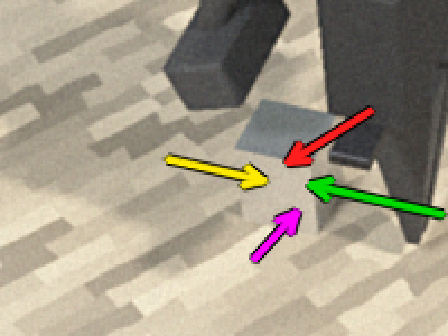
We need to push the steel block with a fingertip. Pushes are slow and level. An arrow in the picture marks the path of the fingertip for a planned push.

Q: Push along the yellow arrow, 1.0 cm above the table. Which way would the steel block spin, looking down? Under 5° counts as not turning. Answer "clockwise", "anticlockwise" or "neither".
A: neither
